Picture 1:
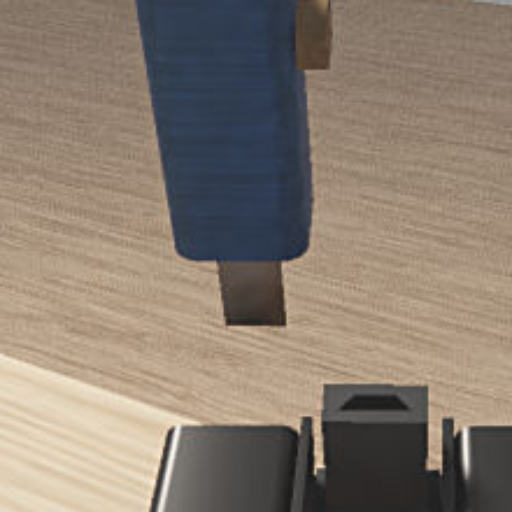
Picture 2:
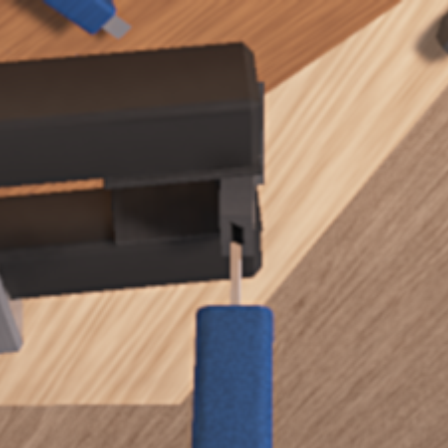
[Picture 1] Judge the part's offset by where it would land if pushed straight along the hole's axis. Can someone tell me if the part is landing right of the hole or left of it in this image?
It's landing left of it.

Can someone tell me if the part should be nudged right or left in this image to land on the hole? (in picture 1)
It should be nudged right.

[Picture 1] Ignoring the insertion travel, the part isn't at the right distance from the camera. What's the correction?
Bring it closer to the camera.

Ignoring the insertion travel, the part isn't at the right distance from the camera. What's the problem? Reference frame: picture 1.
It's too far from the camera.

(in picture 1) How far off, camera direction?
2 mm too far from the camera.
